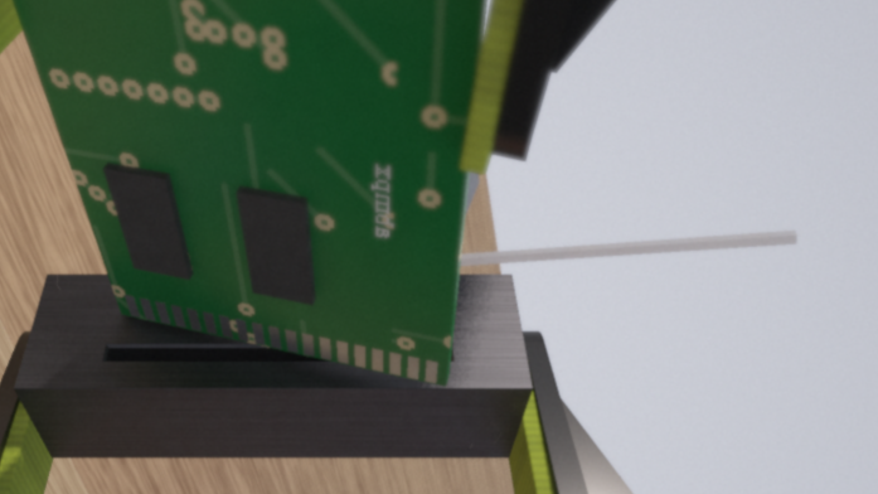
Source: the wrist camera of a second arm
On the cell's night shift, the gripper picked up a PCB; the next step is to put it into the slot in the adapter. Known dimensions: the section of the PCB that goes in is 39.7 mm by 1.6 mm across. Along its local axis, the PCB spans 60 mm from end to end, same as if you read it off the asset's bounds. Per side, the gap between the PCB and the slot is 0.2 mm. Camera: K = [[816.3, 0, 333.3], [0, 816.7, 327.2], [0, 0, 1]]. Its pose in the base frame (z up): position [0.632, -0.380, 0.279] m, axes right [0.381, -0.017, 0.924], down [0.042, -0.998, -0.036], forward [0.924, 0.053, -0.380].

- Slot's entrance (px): (278, 352)
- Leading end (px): (278, 344)
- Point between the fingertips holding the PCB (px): (236, 81)
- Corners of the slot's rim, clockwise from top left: (108, 346), (450, 346), (451, 359), (105, 359)
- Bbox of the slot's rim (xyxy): [105, 346, 451, 359]
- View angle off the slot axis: 36°
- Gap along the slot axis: 1.4 mm
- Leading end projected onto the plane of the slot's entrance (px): (278, 351)
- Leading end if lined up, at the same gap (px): (278, 345)
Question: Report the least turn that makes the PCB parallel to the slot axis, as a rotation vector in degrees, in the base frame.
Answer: [3, 2, 3]
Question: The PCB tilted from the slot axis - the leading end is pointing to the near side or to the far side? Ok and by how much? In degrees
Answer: Near side, 4°
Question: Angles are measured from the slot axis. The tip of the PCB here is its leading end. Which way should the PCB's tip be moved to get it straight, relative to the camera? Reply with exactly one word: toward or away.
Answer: away
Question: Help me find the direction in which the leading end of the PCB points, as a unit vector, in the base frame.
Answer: [0.73, -0.63, -0.27]
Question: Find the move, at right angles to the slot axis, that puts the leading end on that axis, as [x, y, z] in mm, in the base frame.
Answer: [-0.1, -0.1, 0.0]
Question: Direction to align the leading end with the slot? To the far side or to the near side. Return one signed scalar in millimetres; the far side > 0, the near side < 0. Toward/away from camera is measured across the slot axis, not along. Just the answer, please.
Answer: -0.2
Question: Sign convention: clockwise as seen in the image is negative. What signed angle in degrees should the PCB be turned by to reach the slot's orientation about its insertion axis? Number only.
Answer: 18
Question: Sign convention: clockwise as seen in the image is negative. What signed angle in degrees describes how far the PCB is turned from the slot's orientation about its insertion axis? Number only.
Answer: -18
